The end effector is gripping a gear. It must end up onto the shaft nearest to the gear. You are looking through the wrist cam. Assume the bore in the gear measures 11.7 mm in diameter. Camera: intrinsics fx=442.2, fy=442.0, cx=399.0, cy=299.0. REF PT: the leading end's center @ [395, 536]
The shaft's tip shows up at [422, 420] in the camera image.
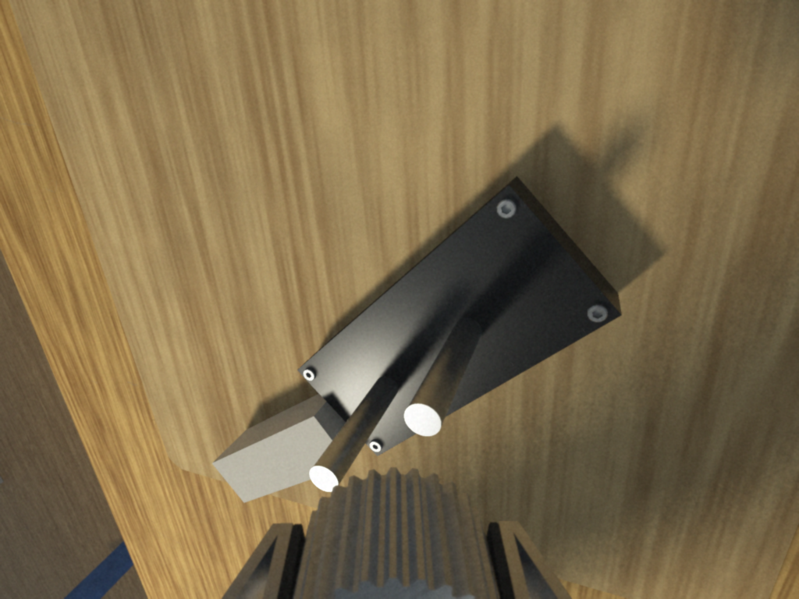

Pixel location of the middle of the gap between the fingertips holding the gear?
[395, 537]
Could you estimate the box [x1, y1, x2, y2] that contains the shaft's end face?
[404, 404, 440, 435]
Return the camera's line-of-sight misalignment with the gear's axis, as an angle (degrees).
50
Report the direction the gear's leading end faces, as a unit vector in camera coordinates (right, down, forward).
[-0.01, -0.37, 0.93]
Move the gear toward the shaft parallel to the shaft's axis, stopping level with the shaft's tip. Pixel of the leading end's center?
[443, 425]
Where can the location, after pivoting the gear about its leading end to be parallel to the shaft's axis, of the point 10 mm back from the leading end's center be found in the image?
[376, 580]
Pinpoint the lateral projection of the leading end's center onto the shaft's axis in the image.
[368, 527]
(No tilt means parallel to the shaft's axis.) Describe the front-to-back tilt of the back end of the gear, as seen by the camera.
Leaning toward the camera
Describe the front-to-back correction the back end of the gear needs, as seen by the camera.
Leaning away from the camera
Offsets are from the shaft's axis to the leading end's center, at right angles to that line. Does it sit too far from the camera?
No.
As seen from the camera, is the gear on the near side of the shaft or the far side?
near
